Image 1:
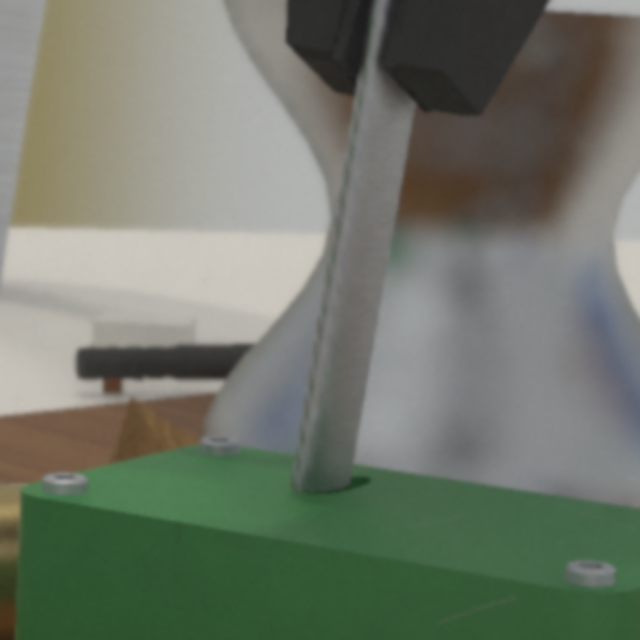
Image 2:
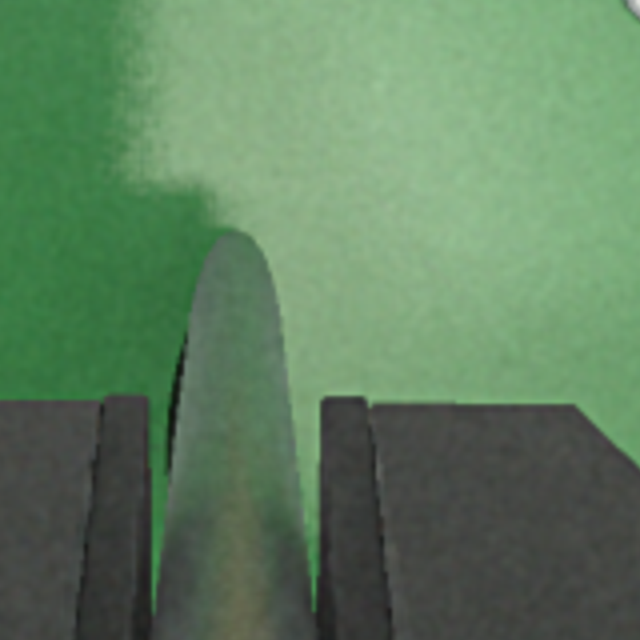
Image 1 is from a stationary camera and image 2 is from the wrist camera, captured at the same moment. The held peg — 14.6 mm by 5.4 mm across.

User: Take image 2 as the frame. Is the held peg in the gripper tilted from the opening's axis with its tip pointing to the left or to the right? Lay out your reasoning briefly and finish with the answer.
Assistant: Tip at [235, 360]
30 mm back along its center line: [234, 497]
If it were straight, that would be at [307, 461]
The difference has a component of 72.6 px to the left
At about 23.68 px/mm, that's 72.6 / 23.68 = 3.1 mm
Its back end leans asin(3.1 / 30) = 6° that way, so its tip points to the right
Answer: Right
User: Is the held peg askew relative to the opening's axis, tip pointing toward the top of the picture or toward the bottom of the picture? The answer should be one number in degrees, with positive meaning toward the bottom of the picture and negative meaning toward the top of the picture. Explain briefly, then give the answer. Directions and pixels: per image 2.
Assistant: Tip at [235, 360]
30 mm back along its center line: [234, 497]
If it were straight, that would be at [307, 461]
The difference has a component of 35.5 px toward the bottom of the picture
At about 24.24 px/mm, that's 35.5 / 24.24 = 1.5 mm
Its back end leans asin(1.5 / 30) = 3° that way, so its tip points toward the top of the picture
Answer: -3
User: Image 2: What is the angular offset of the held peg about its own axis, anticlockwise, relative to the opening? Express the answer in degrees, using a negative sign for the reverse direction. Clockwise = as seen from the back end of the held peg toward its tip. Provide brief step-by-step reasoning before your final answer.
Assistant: Across its tip, its midline runs from [187, 360] to [283, 361]
Matched to the opening, that would run from [187, 356] to [283, 365]
So it's rolled about 5° anticlockwise
Answer: 5
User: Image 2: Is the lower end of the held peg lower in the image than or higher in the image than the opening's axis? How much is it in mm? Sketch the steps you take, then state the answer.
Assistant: Tip at [235, 360], opening at [217, 421]
Gap along the axis ≈ 0.5 mm
Pushed straight in, it lands at [234, 359]
Its miss has a component of 61.3 px toward the top of the picture
Scale that way ≈ 18.19 px/mm
Offset = 61.3 / 18.19 = 3.4 mm
Answer: Higher, 3.4 mm
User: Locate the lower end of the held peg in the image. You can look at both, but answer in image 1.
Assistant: [320, 483]
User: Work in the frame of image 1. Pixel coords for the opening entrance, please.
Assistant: [337, 484]
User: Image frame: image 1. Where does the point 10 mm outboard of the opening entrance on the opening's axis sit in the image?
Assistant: [341, 408]
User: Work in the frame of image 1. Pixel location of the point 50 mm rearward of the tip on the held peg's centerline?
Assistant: [386, 93]
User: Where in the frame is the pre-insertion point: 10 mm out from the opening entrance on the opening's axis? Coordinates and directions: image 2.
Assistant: [236, 454]
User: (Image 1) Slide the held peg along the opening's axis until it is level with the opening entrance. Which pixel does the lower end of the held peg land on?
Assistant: [320, 488]
